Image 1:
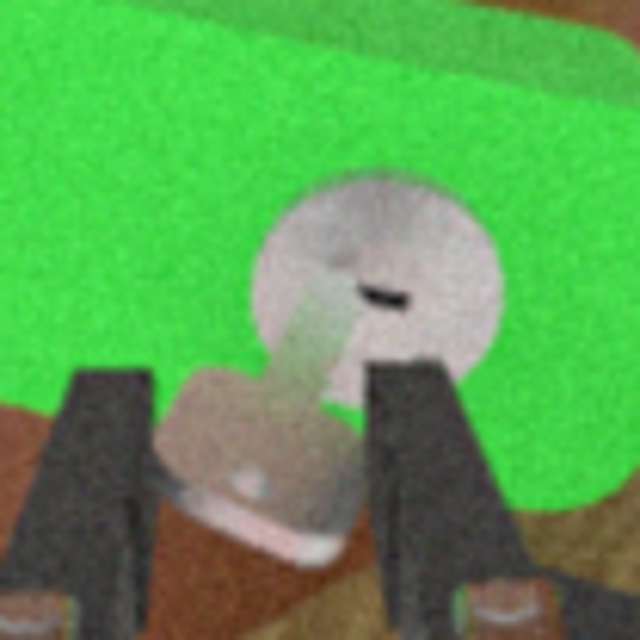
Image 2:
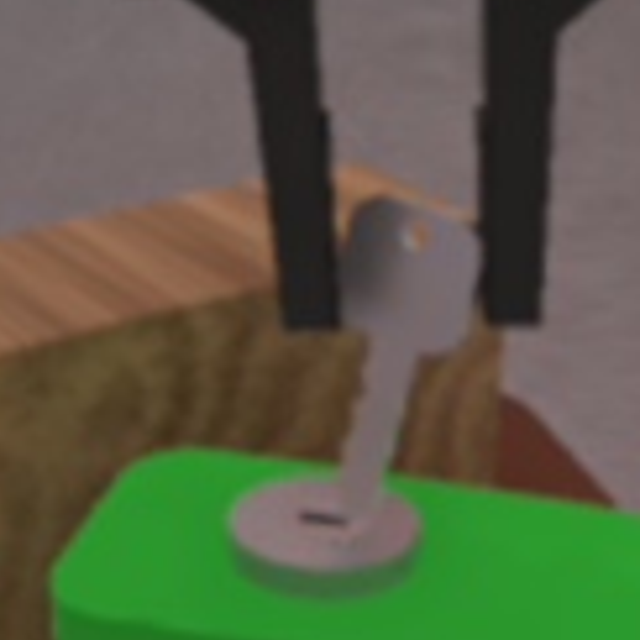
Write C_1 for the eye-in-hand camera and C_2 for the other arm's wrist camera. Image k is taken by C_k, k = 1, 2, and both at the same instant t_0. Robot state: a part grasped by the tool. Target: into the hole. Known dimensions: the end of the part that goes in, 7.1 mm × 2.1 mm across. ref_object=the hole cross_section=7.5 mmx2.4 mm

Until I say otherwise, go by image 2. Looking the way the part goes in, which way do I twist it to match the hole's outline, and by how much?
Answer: Counterclockwise, 11°

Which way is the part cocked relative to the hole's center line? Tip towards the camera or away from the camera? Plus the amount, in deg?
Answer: towards, 6 degrees

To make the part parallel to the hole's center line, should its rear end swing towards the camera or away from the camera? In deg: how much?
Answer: towards, 6 degrees

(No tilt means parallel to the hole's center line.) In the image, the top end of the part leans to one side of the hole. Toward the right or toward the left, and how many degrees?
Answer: Toward the right, 11°

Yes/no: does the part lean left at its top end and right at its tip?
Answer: no

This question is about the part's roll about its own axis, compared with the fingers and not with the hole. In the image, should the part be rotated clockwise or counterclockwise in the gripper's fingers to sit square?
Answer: counterclockwise

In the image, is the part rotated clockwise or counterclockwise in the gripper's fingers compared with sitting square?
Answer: clockwise

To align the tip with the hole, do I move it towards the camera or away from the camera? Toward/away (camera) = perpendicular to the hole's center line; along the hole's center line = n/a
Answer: away
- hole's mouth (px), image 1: (377, 297)
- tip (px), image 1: (345, 277)
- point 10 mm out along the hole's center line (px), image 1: (378, 332)
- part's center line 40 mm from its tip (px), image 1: (256, 472)
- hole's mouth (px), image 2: (323, 519)
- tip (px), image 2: (348, 519)
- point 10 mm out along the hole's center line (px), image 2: (325, 459)
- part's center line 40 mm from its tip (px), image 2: (412, 259)
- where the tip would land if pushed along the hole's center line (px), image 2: (347, 531)
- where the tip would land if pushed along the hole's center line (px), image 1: (345, 270)
